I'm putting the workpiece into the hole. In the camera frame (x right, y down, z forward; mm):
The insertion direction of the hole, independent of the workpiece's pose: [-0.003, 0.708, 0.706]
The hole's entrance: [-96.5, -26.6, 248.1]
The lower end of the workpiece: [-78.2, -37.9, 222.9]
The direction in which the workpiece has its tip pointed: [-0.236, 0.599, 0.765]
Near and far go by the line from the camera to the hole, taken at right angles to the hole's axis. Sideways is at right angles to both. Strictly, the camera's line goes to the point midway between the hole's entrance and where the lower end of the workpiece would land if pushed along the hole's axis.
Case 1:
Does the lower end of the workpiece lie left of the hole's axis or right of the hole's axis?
right

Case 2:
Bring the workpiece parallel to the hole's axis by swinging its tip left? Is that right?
no

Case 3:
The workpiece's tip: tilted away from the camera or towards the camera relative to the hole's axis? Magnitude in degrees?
away, 12°

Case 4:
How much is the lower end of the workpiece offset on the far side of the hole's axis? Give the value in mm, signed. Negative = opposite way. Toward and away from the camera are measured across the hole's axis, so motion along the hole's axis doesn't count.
-17
